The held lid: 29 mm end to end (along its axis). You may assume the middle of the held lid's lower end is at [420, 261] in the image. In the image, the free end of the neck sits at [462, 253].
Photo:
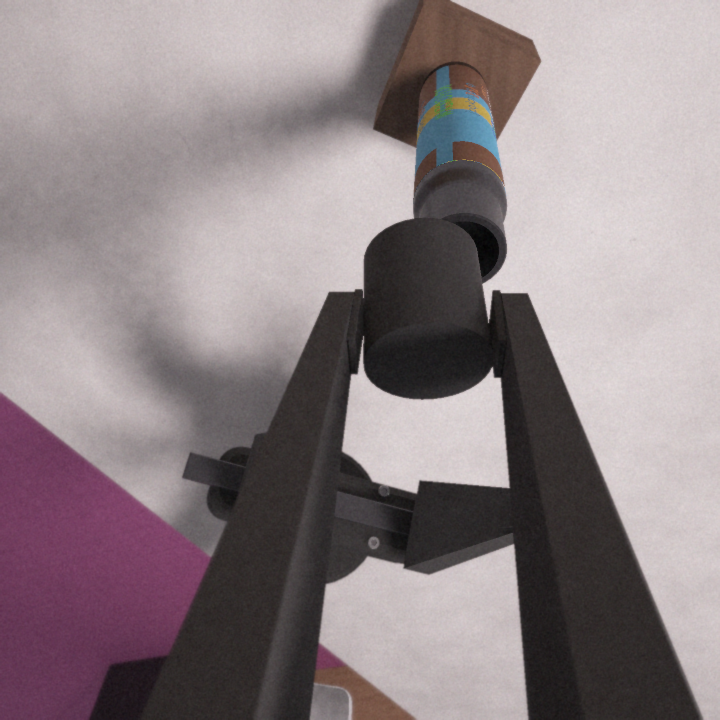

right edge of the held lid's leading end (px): [477, 256]
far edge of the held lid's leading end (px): [421, 299]
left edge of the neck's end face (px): [419, 255]
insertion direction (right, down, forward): [0.09, -0.67, 0.74]
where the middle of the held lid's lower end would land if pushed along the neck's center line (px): [420, 251]
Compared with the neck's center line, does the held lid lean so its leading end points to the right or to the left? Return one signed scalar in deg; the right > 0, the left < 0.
-4
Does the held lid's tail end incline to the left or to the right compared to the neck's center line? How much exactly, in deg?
right, 4°
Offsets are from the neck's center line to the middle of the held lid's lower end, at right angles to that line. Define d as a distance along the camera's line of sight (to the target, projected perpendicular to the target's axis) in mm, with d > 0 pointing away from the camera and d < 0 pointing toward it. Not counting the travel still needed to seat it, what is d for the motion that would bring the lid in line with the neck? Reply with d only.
1.0
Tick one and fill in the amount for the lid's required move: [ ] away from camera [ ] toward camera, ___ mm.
Away from camera, 1.0 mm
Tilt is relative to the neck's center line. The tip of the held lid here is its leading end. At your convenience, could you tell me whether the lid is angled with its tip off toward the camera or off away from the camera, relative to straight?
Toward
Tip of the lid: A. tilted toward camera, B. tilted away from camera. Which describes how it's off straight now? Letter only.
A
